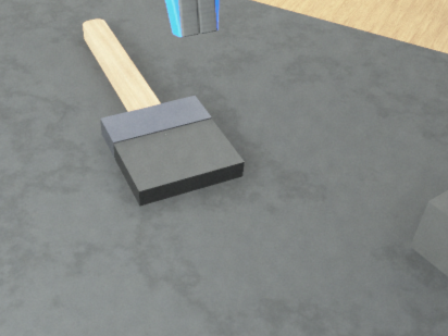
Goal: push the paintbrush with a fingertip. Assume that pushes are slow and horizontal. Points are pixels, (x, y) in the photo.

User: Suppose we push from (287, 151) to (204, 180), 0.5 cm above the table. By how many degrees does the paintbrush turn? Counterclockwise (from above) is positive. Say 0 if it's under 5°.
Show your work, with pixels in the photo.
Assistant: In the photo, it goes mostly left.
The center of mass is at (149, 115).
The push's line passes below the center of mass.
Pushing left, below the center of mass, turns it clockwise.
Answer: -16
